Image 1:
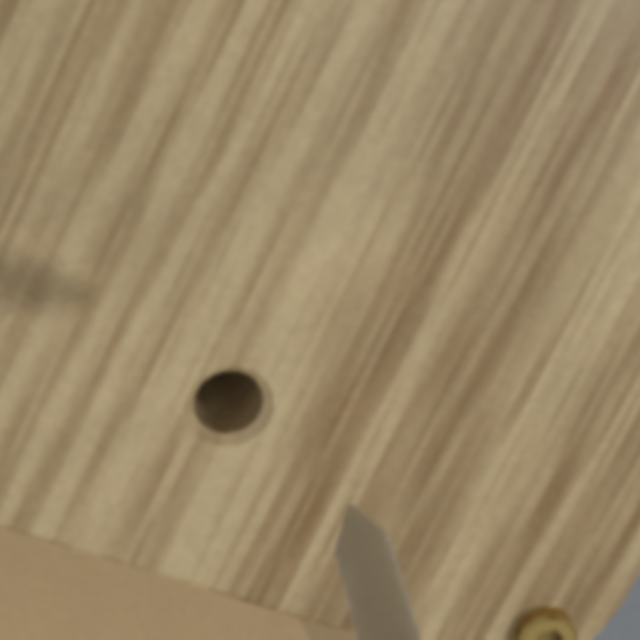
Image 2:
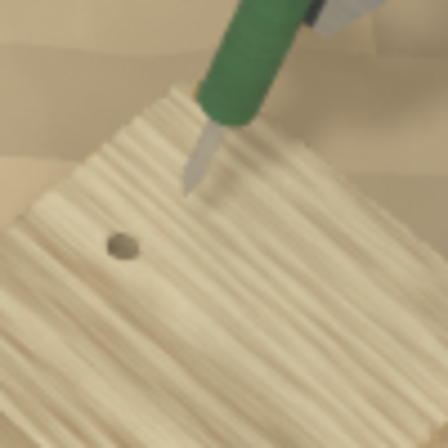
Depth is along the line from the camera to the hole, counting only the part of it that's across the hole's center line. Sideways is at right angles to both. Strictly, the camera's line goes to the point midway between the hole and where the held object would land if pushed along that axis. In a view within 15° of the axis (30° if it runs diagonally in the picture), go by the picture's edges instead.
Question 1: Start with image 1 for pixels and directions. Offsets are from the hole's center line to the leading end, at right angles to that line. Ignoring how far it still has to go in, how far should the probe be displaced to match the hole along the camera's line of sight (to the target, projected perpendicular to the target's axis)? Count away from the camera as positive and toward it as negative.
+4.5 mm

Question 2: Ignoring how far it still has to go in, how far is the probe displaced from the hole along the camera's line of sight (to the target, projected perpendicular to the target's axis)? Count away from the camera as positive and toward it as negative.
-4.5 mm

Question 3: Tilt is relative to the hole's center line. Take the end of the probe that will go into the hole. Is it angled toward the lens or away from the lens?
Away from the lens

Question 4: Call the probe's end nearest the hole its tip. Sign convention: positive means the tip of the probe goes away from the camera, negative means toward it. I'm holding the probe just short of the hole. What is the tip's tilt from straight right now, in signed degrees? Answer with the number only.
2.6

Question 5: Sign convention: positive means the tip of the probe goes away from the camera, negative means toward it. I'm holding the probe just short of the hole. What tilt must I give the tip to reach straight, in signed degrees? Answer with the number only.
-2.6

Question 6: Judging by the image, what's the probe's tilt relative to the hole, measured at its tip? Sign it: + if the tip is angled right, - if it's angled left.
1.9°

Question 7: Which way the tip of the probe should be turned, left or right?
It should be turned to the left.

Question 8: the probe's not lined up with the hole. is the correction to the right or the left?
to the left

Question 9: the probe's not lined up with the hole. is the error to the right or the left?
to the right
